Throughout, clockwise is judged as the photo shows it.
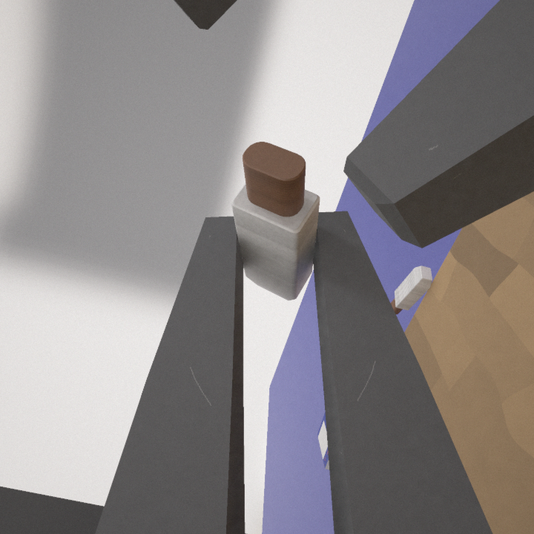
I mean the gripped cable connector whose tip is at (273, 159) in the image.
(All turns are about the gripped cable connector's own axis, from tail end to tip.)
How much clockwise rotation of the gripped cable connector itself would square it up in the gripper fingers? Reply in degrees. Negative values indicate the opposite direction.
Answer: -31
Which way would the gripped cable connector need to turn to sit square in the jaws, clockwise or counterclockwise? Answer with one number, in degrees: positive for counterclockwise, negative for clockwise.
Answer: 31
